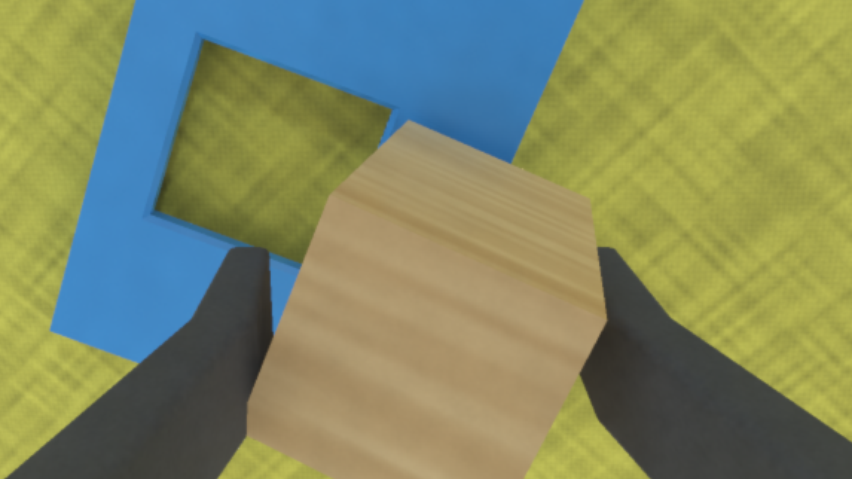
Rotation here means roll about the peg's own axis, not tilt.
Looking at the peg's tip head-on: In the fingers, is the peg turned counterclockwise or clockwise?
counterclockwise
